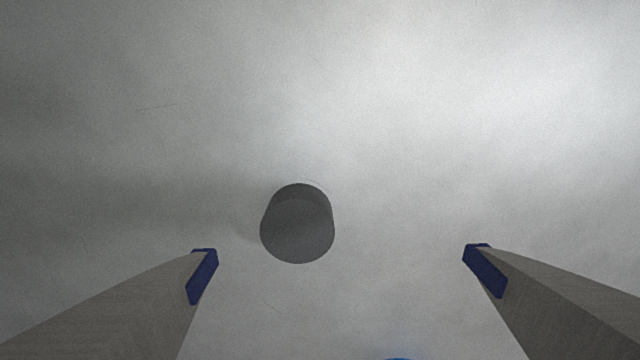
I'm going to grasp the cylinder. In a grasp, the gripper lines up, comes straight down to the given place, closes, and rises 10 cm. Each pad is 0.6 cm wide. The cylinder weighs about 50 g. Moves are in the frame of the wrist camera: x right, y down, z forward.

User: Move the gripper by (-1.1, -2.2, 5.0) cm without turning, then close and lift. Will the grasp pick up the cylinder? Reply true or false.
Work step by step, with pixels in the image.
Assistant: Open fingertips: (236, 195) and (397, 193)
Their height above the table: 2.5 cm
Way in: clear.
The fingers overlap it by 0.3 cm from their tips.
They only catch its edge, so the first finger pushes it aside.
Answer: false
